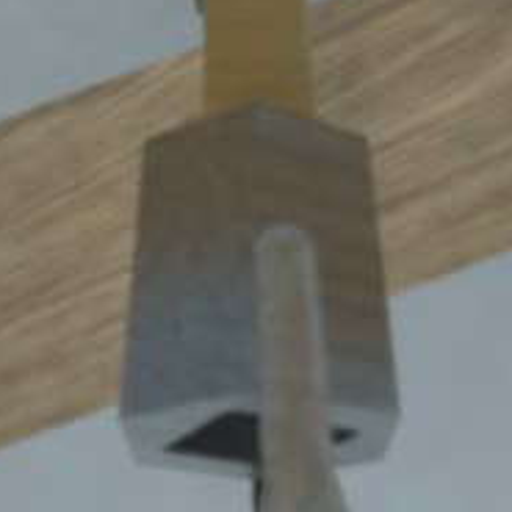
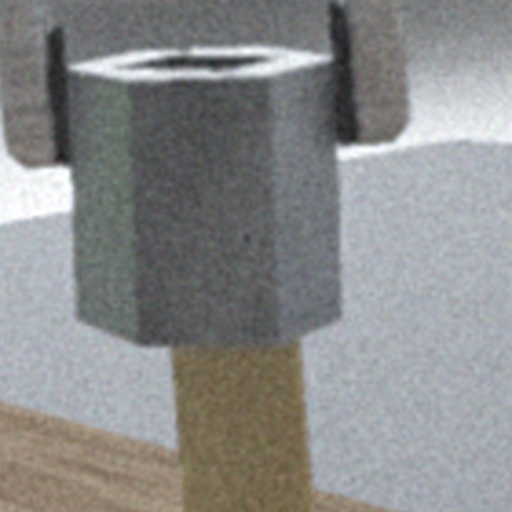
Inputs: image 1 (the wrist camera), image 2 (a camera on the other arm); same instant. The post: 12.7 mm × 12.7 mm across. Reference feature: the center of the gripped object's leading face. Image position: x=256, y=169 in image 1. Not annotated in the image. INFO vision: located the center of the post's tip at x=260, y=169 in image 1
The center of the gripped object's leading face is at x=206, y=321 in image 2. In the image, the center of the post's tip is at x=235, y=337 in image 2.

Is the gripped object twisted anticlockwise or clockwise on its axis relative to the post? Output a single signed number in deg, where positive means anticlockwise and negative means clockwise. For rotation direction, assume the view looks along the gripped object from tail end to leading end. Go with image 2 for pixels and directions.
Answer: -29

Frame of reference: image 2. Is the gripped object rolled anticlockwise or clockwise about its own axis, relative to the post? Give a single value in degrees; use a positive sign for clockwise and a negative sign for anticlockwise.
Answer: 29

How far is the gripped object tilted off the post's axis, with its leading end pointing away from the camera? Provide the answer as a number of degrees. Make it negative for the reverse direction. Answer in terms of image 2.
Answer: 1

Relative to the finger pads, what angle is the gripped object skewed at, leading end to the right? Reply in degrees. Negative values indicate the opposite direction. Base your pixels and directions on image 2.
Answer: -3

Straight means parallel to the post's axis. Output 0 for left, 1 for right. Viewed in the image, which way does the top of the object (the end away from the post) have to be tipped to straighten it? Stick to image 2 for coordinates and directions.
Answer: 0

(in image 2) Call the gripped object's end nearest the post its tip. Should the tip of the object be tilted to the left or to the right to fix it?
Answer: The tip should be tilted to the right.

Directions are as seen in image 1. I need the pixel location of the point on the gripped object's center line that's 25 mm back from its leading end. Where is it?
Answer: x=259, y=415

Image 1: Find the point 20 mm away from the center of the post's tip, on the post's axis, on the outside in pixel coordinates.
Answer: x=268, y=344

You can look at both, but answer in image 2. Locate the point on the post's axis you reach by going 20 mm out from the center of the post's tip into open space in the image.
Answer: x=219, y=147

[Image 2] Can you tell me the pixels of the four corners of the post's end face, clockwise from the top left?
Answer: x=173, y=327, x=298, y=321, x=301, y=348, x=169, y=353

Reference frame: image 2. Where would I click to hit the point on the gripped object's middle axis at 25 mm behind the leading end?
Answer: x=199, y=83

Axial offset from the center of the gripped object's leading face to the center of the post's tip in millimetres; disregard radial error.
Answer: 2.0 mm

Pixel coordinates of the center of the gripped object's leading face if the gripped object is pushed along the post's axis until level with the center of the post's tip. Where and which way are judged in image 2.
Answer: x=208, y=339

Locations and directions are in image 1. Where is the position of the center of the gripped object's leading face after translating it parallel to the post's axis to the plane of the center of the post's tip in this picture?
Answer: x=255, y=155

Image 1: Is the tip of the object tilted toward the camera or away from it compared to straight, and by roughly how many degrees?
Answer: Toward the camera, 3°

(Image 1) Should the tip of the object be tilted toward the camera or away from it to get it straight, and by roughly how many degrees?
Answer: Away from the camera, 3°

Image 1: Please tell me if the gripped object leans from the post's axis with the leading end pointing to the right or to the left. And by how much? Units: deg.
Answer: right, 2 degrees

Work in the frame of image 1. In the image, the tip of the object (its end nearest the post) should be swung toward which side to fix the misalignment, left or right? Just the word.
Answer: left

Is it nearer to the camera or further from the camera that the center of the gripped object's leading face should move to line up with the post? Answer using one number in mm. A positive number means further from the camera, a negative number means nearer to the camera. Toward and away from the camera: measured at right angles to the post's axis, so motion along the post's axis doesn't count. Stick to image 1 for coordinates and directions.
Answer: 2.7

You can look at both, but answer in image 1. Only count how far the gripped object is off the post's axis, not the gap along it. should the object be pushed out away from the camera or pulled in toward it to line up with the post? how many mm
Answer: pushed out away from the camera, 2.7 mm
